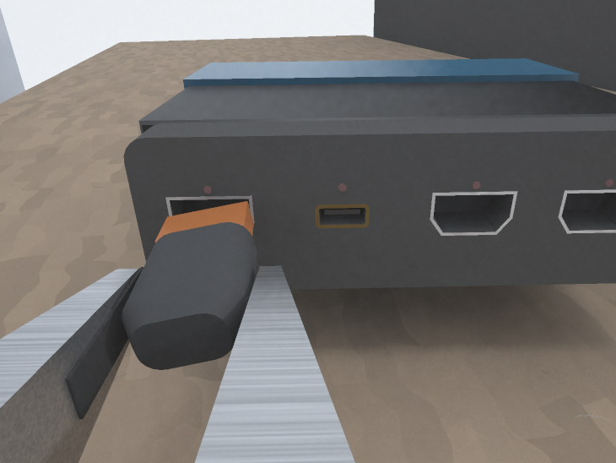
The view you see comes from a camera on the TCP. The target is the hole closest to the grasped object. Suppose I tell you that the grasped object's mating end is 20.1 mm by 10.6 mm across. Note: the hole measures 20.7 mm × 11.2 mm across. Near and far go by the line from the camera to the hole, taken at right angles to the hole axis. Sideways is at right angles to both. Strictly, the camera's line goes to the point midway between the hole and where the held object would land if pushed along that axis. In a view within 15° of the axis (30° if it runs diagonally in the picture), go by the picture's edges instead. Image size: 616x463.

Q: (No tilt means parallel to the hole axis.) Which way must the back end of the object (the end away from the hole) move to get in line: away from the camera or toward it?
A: Away from the camera
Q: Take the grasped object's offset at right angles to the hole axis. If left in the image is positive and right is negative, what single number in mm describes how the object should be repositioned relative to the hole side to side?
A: +1.3 mm
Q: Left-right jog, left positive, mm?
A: 1.3 mm
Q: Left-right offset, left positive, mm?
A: -1.3 mm
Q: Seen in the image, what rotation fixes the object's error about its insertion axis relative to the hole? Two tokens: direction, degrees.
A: clockwise 9.0
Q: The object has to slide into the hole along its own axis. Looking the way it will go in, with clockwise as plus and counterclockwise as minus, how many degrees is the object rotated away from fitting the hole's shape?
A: -9.0°
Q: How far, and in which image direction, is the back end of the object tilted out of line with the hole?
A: 4.3° to the right
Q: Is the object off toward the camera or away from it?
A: toward
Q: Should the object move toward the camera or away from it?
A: away
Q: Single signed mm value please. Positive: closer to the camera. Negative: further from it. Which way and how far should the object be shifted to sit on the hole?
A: -1.8
